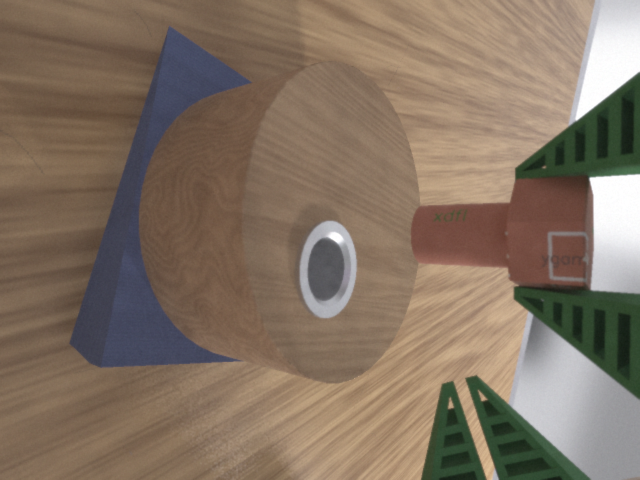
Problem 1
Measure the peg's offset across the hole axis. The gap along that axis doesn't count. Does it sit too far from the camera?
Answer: Yes.
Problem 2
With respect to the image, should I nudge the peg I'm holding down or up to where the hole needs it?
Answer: down
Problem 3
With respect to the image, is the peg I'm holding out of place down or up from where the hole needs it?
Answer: up
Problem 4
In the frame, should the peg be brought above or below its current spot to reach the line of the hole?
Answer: Below
